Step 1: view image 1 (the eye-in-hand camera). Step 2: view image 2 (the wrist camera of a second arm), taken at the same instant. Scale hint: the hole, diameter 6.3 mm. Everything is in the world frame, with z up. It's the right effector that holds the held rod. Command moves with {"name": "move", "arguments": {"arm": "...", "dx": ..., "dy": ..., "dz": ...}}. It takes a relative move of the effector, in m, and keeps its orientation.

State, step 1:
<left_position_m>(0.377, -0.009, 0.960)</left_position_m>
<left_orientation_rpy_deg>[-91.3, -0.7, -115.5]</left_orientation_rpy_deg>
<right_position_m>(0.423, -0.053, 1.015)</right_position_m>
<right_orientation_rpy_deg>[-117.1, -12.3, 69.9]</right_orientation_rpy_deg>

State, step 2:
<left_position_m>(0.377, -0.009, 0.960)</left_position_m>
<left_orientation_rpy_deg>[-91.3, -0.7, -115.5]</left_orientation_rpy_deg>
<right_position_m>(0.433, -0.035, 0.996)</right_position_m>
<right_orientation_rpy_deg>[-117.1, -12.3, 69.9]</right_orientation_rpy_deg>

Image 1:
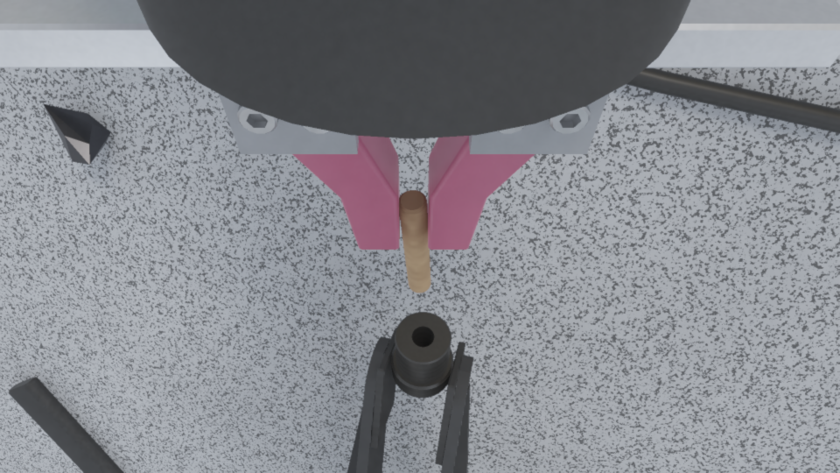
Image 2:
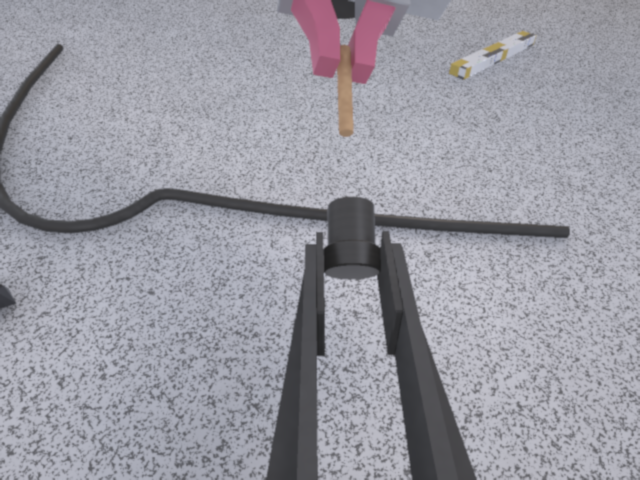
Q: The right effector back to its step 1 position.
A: {"name": "move", "arguments": {"arm": "right", "dx": -0.010, "dy": -0.018, "dz": 0.019}}
